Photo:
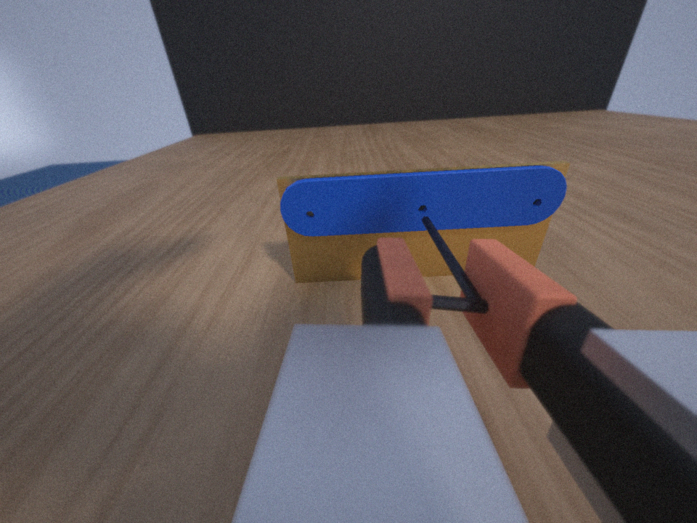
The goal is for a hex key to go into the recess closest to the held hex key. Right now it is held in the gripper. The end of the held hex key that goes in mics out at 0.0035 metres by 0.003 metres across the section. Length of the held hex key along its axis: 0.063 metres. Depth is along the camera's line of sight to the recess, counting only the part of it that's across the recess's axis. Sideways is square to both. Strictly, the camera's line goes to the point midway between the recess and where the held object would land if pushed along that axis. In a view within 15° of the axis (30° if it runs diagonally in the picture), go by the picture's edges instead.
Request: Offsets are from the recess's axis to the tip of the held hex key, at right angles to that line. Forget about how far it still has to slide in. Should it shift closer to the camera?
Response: Yes
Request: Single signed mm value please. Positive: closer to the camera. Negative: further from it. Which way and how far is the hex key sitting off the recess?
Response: -1.0
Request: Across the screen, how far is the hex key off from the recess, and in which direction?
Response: 1.3 mm to the left
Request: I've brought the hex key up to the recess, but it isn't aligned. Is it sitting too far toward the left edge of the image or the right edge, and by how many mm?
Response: The left edge, 1.3 mm
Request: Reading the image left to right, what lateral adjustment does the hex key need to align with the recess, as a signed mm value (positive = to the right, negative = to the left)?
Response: +1.3 mm
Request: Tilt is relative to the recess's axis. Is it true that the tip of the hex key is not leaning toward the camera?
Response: Yes
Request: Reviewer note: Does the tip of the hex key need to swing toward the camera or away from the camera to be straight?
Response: The tip needs to swing 4° toward the camera.
